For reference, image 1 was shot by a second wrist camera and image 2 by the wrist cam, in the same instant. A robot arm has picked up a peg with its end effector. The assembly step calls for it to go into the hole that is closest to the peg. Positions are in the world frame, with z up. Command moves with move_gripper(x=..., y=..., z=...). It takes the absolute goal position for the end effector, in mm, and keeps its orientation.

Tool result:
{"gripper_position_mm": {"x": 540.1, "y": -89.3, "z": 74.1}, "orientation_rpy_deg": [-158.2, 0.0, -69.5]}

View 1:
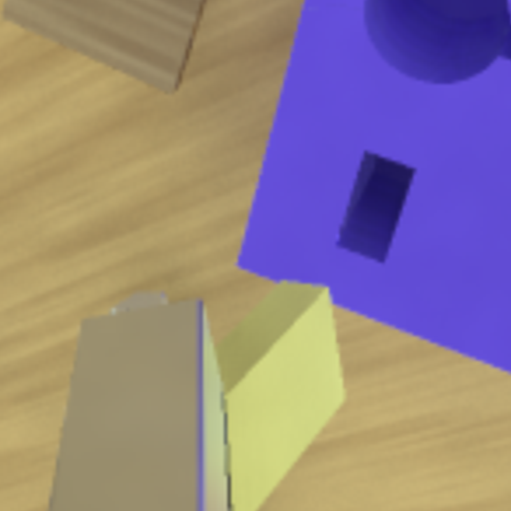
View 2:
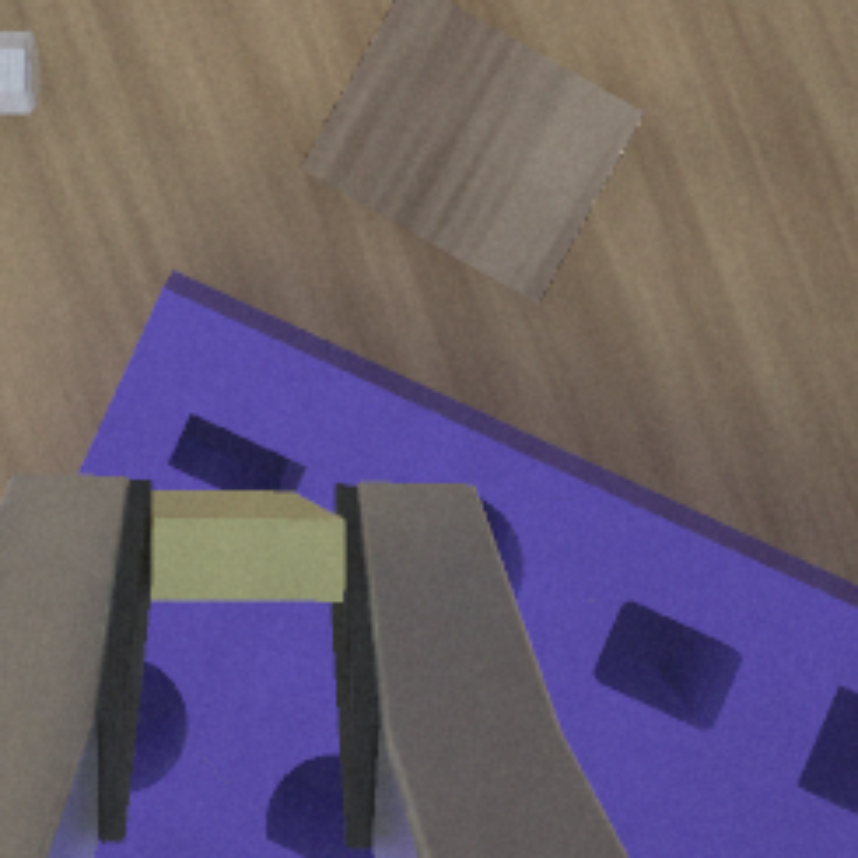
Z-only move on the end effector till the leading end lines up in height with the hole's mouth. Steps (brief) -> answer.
Now at {"x": 540.1, "y": -89.3, "z": 74.1}
Move by {"x": 0.0, "y": 0.0, "z": -26.2}
x: 540.1 + 0.0 = 540.1
y: -89.3 + 0.0 = -89.3
z: 74.1 - 26.2 = 47.9
Answer: move_gripper(x=540.1, y=-89.3, z=47.9)
